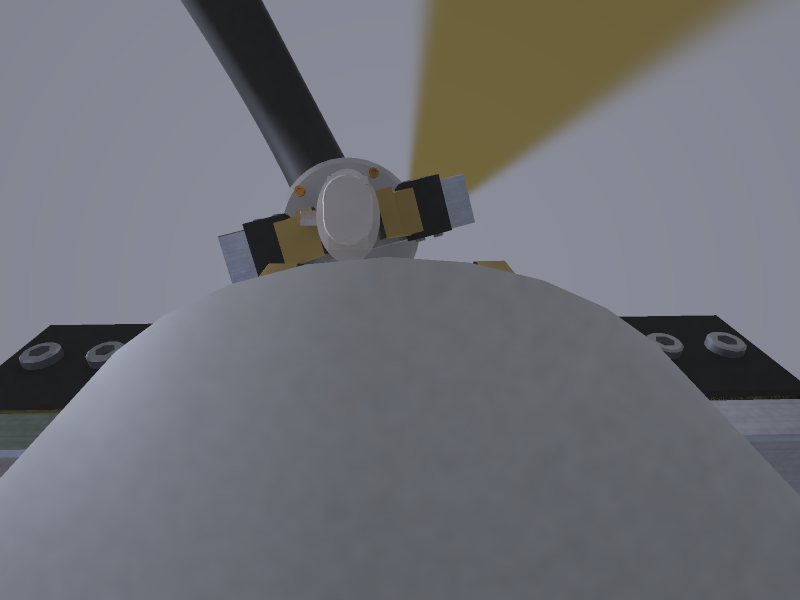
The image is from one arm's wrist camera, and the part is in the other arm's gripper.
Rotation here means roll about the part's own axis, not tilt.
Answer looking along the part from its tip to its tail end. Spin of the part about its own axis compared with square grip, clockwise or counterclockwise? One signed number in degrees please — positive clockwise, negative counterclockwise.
14

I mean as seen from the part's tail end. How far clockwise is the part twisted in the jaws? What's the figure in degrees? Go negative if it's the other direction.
-14

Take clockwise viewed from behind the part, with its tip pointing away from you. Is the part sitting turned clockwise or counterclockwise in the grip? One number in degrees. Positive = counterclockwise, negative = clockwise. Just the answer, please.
14
